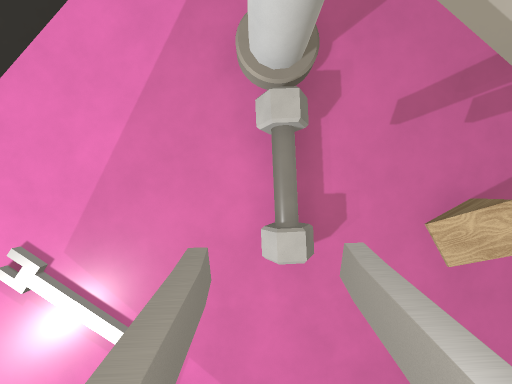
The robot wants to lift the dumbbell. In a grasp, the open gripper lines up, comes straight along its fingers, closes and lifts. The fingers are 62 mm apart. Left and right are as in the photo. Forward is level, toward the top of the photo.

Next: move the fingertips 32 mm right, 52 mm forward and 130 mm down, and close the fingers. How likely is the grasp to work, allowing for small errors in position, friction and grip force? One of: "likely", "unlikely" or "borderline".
likely

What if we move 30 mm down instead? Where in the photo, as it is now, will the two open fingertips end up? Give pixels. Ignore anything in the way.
(219, 248) and (321, 244)

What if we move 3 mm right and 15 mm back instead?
(215, 297) and (347, 292)

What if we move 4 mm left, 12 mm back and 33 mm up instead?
(176, 337) and (372, 330)

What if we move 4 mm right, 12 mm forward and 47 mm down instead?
(229, 223) and (319, 221)

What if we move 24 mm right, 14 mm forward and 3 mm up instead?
(262, 235) and (397, 231)

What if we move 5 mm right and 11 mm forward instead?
(219, 241) and (351, 237)

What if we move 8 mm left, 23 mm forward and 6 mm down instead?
(196, 214) and (322, 210)

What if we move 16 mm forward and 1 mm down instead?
(210, 229) and (341, 225)
